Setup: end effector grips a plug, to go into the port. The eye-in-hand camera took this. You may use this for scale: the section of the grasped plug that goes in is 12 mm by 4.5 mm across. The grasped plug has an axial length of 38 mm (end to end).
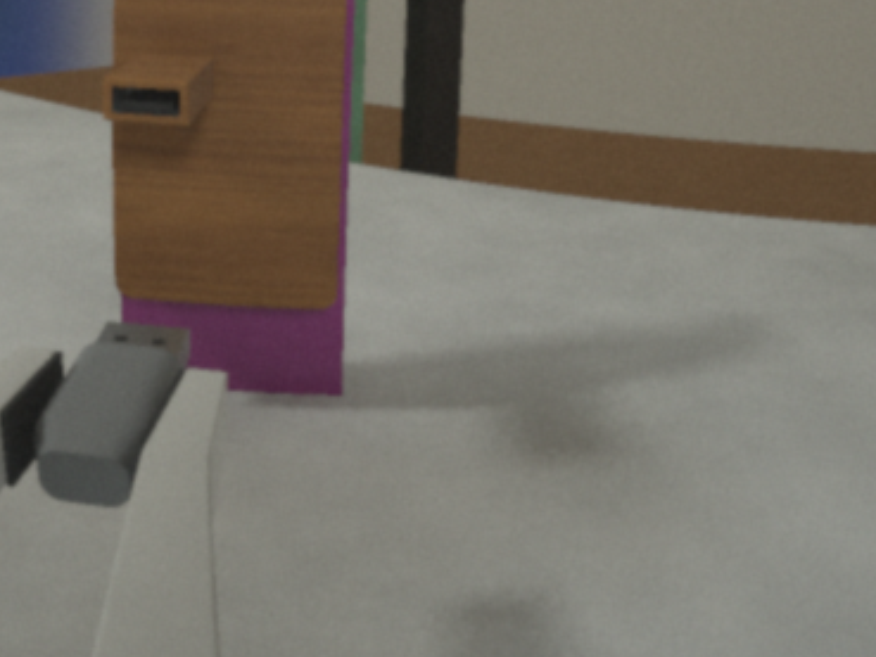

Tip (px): (148, 338)
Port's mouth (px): (145, 101)
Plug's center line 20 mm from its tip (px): (118, 402)
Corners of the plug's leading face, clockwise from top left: (106, 320), (189, 327), (190, 356), (107, 348)
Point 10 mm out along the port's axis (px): (133, 111)
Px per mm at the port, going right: 5.5
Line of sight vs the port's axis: 15.4°
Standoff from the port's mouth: 37 mm
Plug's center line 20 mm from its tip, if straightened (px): (118, 402)
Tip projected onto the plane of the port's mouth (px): (187, 254)

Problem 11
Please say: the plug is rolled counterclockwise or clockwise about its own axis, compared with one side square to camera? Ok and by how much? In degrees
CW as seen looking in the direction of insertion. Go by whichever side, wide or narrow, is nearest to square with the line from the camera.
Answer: 23.1° counterclockwise

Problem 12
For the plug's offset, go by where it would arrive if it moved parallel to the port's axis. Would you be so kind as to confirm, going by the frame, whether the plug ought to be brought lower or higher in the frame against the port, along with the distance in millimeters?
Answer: Higher, 28 mm
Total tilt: 0.0°
